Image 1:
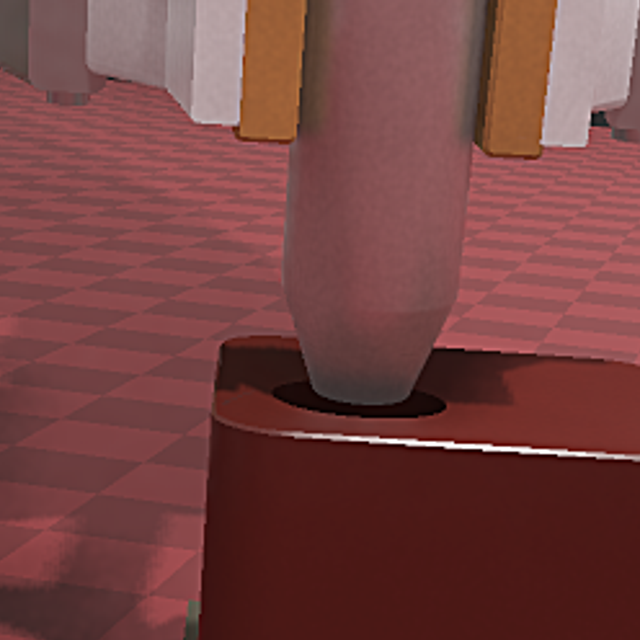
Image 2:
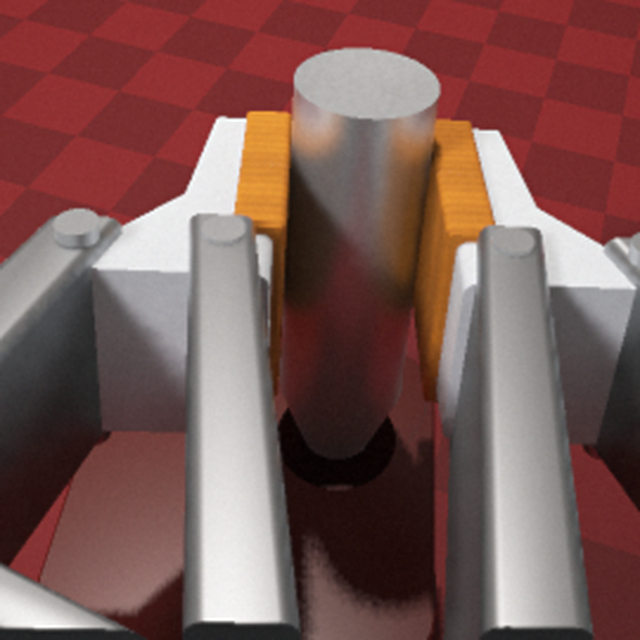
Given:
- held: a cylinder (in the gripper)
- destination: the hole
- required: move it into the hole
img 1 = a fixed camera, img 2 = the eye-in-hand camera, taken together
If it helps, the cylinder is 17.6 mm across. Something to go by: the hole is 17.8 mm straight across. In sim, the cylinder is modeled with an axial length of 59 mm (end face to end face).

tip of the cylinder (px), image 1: [360, 389]
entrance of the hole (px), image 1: [359, 398]
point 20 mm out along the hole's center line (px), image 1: [375, 197]
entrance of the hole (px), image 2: [336, 436]
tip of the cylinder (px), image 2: [336, 432]
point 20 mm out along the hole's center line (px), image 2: [344, 343]
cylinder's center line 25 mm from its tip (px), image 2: [347, 301]
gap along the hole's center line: 1 mm
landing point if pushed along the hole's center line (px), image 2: [335, 436]
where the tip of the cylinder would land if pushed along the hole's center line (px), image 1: [360, 398]

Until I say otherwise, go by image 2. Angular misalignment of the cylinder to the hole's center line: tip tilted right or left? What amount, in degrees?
0.1° left

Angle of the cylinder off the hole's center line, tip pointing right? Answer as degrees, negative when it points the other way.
-0.1

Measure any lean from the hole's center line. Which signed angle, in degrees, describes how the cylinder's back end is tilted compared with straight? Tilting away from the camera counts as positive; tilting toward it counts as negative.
+5.3°

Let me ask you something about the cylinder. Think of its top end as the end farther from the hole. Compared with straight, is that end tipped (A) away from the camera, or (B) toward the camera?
A

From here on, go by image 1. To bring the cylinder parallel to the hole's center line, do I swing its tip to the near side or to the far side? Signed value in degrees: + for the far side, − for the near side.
-5.3

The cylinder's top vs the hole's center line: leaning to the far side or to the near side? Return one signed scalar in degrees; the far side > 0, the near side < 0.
-5.3
